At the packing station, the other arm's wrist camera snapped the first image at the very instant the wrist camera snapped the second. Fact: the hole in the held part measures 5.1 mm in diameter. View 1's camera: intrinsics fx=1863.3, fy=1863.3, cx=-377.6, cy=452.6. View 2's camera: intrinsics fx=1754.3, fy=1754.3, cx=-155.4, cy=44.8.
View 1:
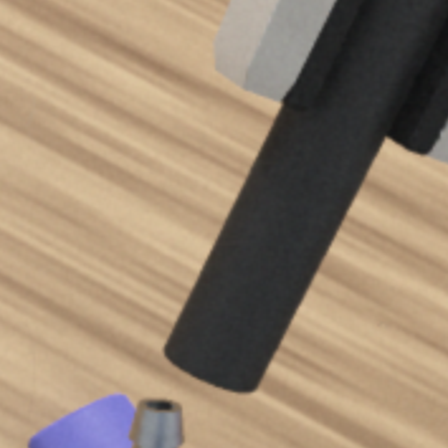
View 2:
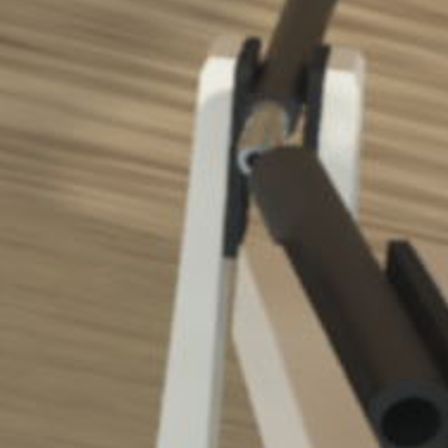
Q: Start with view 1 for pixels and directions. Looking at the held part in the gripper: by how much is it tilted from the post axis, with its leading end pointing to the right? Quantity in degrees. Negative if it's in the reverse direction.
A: -19
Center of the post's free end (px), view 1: (159, 405)
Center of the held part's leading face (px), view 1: (207, 372)
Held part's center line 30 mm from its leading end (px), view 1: (378, 30)
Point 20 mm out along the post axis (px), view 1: (186, 171)
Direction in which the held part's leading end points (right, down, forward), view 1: [-0.33, 0.87, 0.37]
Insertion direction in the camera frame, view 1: [0.00, 0.93, 0.37]
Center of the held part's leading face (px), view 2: (285, 177)
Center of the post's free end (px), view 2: (255, 161)
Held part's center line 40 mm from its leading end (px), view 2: (387, 377)
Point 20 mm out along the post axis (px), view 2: (228, 237)
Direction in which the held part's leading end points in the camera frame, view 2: [0.01, -0.36, 0.93]
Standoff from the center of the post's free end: 3.0 mm
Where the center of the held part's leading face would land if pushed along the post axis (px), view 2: (289, 166)
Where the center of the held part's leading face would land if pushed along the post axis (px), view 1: (203, 406)

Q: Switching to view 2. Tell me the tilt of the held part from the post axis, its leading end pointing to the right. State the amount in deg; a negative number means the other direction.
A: -19

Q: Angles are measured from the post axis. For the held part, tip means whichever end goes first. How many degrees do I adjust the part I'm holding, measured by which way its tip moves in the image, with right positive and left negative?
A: 19°
